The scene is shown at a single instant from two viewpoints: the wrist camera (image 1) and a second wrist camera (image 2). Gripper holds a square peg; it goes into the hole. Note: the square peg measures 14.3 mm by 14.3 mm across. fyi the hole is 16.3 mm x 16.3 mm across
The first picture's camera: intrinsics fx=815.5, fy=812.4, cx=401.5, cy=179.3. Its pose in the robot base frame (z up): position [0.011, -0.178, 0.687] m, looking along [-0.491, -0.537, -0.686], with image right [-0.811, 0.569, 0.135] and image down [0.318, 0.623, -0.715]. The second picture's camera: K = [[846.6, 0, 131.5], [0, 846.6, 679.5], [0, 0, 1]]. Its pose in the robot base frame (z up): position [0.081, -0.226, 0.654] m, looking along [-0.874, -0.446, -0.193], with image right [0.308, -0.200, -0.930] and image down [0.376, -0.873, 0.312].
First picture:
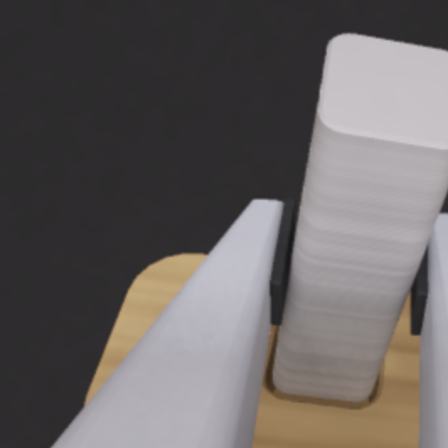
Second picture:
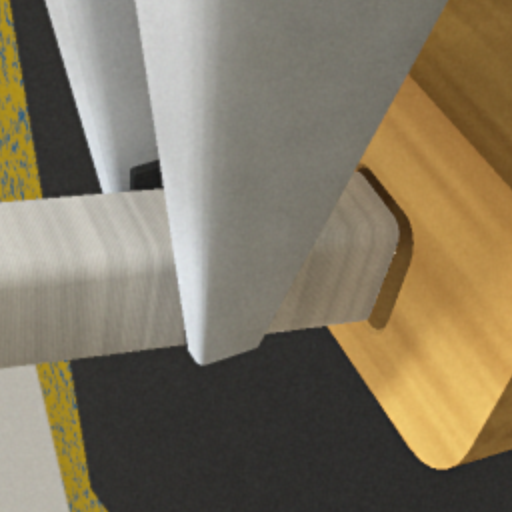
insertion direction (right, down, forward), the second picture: [0.93, -0.31, 0.19]

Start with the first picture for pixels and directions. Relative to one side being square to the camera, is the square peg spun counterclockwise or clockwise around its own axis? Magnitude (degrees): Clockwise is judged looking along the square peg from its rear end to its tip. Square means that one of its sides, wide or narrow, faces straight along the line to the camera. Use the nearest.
counterclockwise, 8°
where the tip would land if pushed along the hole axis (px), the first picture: x=325, y=357
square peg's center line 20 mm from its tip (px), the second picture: x=224, y=263
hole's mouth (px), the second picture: x=366, y=252

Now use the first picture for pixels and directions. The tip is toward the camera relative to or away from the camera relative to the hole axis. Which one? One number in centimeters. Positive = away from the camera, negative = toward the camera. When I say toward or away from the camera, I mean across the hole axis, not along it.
-0.09

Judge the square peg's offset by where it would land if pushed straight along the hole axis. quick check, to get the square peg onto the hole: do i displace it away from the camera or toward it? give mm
away from the camera, 0.9 mm
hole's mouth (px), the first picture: x=326, y=352
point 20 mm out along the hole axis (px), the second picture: x=232, y=285

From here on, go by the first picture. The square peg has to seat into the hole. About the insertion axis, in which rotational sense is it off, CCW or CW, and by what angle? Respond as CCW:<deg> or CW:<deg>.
CCW:3
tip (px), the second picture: x=362, y=248

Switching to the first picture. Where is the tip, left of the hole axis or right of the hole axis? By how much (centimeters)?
left, 0.01 cm

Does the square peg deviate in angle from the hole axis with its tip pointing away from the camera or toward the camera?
away

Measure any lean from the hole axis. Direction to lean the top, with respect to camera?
Away from the camera.
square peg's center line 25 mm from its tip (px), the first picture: x=352, y=254
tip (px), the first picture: x=325, y=353
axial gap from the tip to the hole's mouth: 0.11 cm
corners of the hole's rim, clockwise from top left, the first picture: x=281, y=301, x=385, y=315, x=376, y=408, x=260, y=393
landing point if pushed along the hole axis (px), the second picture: x=368, y=246

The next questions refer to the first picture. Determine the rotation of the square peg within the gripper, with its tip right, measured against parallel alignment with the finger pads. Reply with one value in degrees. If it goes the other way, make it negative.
-6
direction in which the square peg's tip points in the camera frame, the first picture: [-0.20, 0.65, 0.74]
